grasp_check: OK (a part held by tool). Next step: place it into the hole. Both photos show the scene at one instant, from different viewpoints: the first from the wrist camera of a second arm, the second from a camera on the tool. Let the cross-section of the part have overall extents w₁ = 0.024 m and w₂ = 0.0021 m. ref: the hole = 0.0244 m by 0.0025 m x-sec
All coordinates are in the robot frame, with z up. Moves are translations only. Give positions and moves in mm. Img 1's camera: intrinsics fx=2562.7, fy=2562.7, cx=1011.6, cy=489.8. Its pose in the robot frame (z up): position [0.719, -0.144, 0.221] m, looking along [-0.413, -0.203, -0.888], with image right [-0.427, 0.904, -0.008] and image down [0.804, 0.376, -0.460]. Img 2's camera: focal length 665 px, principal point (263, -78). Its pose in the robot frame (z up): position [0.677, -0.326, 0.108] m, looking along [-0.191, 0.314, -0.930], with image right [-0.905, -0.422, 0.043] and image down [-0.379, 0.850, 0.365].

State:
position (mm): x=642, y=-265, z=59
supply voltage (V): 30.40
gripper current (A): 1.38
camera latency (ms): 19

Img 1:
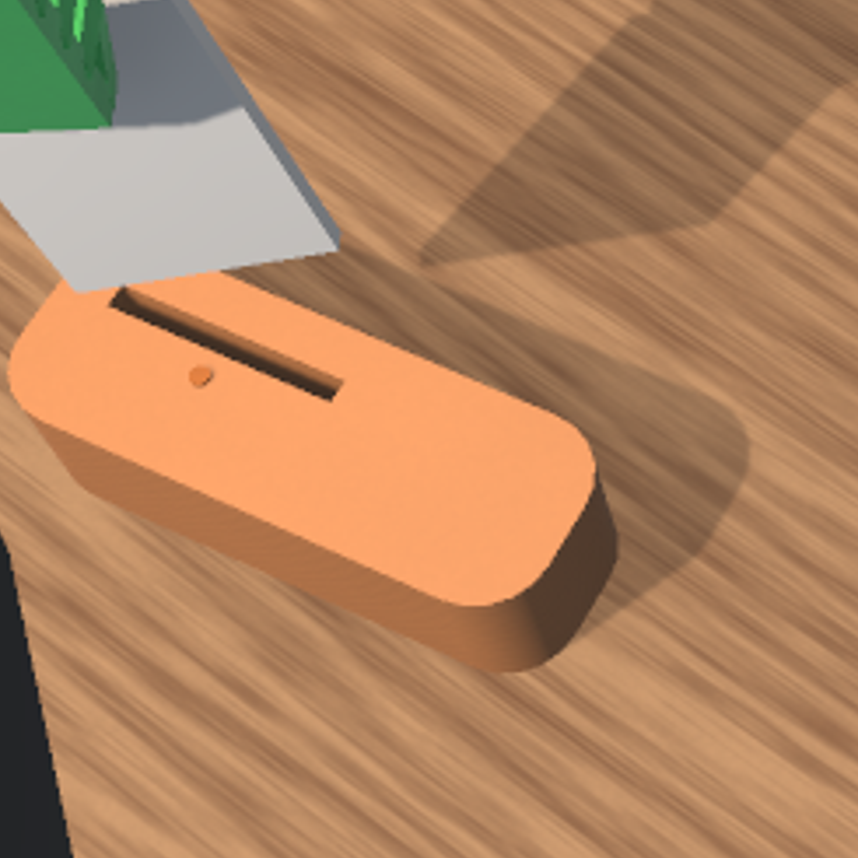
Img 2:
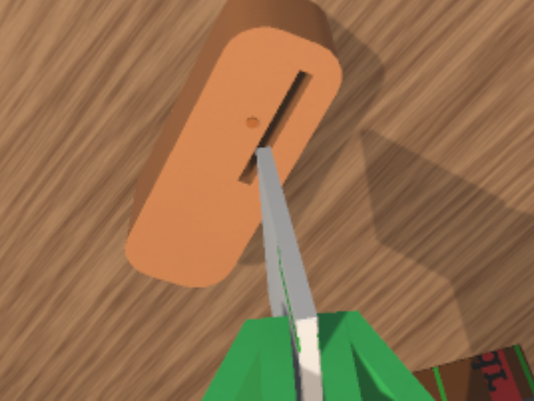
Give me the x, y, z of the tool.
x=642, y=-265, z=59
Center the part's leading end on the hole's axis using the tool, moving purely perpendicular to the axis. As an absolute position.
x=642, y=-269, z=59
